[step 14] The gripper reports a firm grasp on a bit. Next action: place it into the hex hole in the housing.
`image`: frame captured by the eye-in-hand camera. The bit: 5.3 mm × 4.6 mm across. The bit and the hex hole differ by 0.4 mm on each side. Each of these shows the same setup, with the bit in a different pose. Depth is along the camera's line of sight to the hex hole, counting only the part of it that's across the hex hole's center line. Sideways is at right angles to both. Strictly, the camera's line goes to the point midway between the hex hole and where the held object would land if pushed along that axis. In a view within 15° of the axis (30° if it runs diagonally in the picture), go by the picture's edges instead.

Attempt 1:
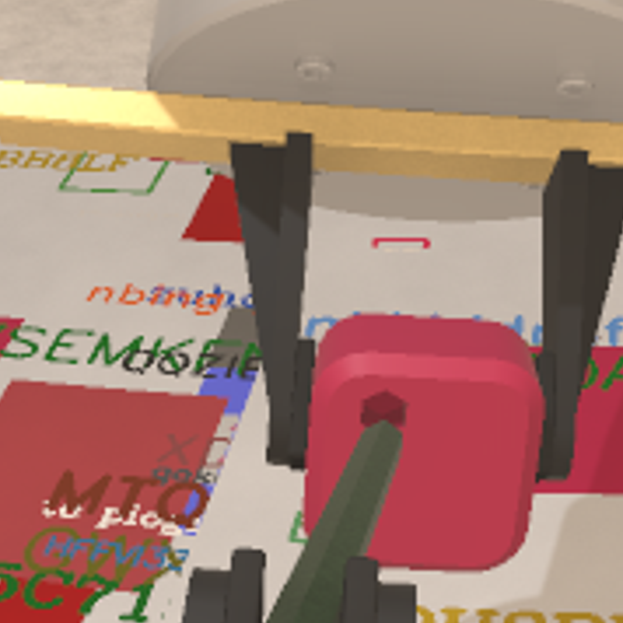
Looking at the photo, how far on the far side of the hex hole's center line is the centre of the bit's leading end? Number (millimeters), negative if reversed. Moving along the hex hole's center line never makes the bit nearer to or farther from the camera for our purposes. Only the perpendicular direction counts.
1.1
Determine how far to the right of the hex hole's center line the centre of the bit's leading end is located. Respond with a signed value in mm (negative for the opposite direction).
-0.2
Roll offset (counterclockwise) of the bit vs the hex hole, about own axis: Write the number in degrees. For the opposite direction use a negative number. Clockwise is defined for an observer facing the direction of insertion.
0
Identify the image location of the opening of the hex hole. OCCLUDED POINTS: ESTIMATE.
(383, 413)
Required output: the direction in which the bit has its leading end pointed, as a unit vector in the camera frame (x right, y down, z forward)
[0.16, 0.12, 0.98]

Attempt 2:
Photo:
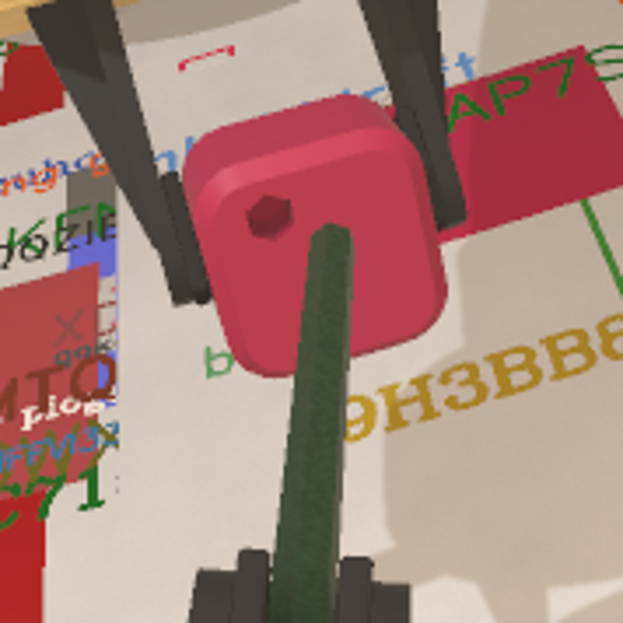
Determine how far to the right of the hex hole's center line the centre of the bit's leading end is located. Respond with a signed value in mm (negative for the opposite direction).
5.2
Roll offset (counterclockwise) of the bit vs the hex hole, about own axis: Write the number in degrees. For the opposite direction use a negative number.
-1
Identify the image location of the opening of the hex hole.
(270, 218)
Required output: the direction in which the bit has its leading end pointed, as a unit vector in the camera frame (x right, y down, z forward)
[0.07, -0.27, 0.96]

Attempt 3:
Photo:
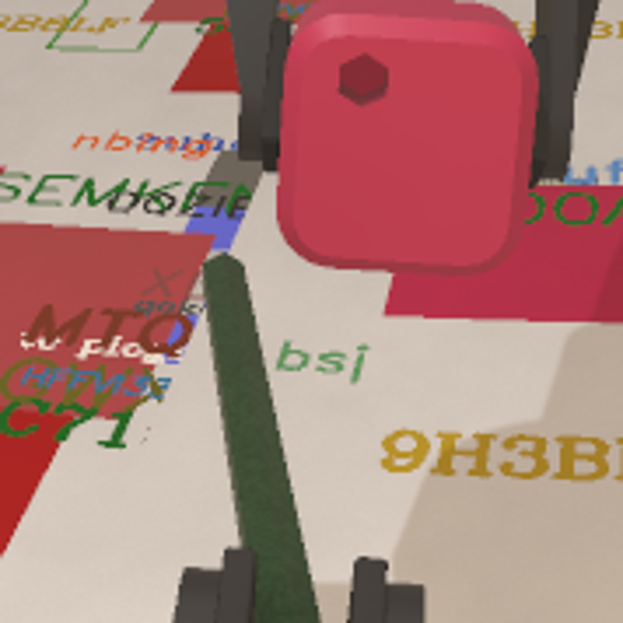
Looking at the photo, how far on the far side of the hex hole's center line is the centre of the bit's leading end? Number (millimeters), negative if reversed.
24.8
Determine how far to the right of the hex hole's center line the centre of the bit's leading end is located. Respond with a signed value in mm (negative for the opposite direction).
-11.4
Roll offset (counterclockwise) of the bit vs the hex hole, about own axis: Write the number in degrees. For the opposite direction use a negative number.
0
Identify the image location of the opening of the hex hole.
(363, 80)
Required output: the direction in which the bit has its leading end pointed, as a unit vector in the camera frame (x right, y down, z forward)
[-0.10, -0.21, 0.97]

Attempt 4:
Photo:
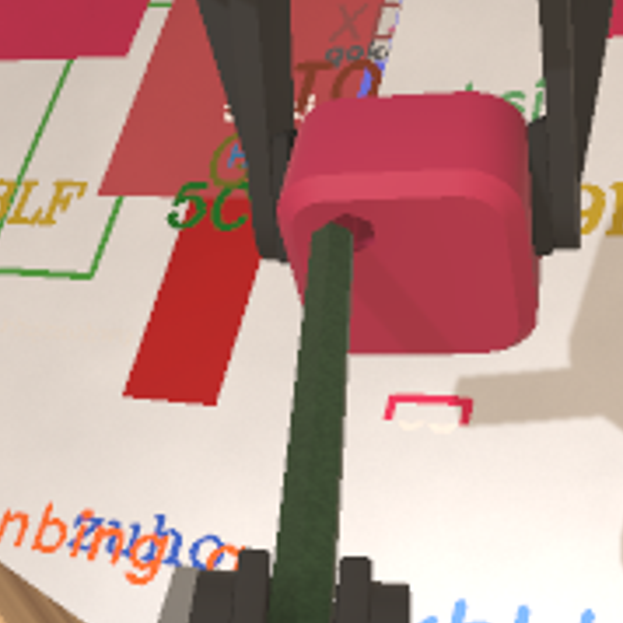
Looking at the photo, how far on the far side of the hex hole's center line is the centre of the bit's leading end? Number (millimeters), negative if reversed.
1.1
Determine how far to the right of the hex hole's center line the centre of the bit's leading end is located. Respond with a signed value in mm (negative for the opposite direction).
-1.7
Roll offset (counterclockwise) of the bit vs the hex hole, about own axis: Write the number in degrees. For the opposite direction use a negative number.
-4
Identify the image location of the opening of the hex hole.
(350, 232)
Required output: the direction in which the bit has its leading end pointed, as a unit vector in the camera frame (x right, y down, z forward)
[0.07, -0.27, 0.96]

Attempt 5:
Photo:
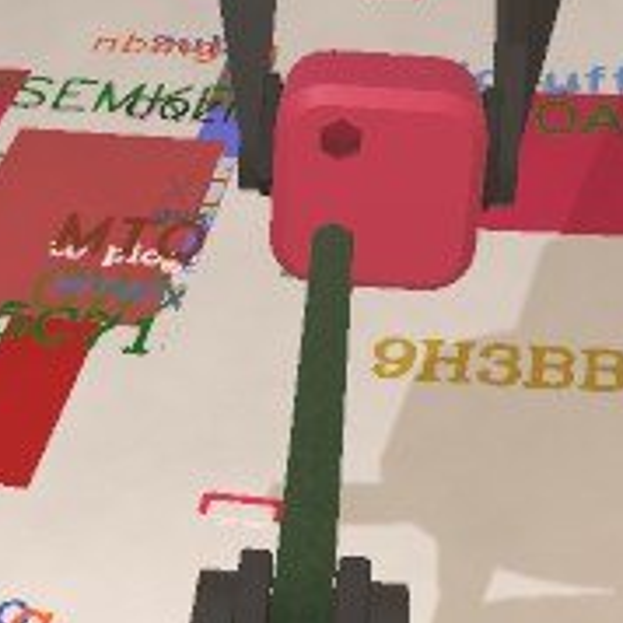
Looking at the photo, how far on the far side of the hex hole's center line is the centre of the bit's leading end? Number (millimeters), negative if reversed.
0.0
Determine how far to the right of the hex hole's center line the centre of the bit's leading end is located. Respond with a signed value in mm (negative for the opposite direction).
0.0
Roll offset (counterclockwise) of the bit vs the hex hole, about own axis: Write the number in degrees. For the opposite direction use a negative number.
0
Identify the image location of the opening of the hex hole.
(340, 140)
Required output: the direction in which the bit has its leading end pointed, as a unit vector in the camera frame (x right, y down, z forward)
[0.07, -0.27, 0.96]

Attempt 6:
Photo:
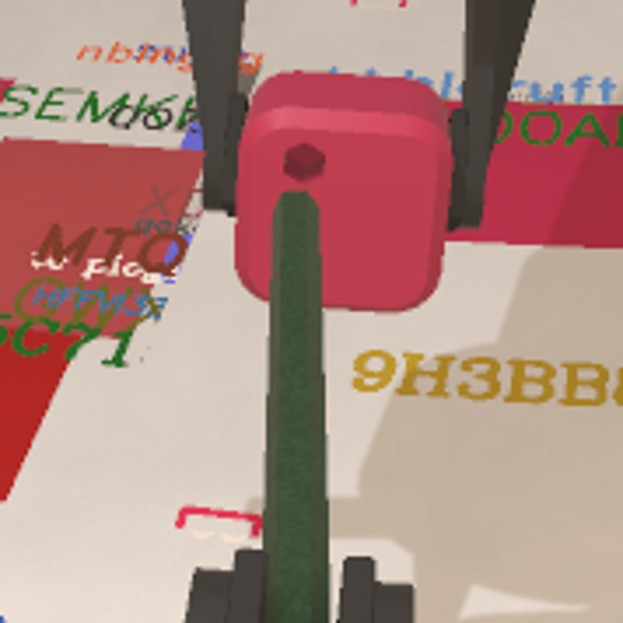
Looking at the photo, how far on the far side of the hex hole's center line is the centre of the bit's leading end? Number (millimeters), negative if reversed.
-6.5
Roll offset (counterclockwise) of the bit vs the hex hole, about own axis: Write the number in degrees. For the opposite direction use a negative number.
-21
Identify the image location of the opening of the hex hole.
(304, 163)
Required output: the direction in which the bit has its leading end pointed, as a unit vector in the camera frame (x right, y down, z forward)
[0.01, -0.34, 0.94]

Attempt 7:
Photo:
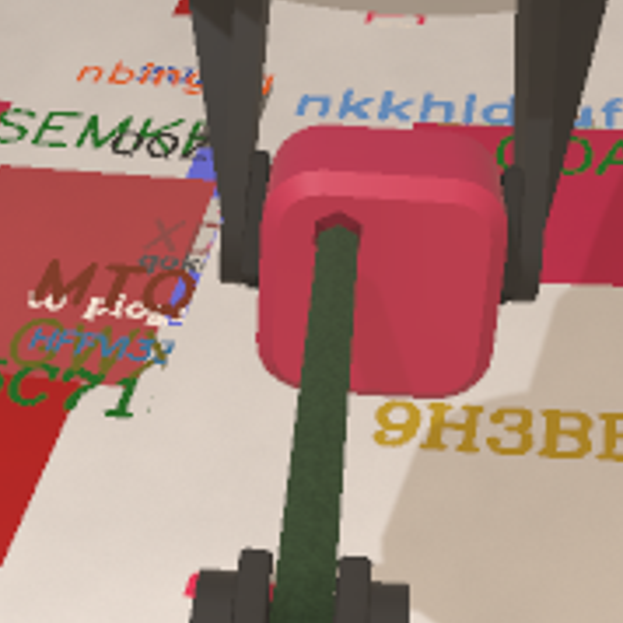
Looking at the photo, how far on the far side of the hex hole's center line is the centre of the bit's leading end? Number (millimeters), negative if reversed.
0.4
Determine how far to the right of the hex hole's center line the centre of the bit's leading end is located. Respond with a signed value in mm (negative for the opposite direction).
0.1
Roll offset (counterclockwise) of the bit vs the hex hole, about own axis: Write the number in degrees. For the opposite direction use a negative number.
0
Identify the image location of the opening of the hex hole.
(337, 234)
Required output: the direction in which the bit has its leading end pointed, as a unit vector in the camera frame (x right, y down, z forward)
[0.08, -0.27, 0.96]

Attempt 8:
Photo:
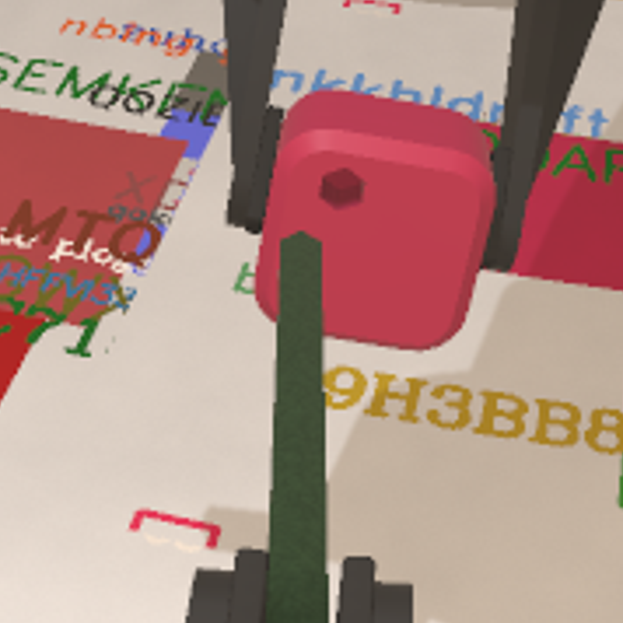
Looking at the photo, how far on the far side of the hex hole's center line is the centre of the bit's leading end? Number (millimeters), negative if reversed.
-0.4
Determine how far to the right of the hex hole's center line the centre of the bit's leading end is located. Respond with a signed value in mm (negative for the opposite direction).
-4.2
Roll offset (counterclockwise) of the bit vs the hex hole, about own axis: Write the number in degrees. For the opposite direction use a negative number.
7
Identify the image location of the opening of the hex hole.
(342, 189)
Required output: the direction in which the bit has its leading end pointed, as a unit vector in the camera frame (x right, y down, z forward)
[0.02, -0.25, 0.97]
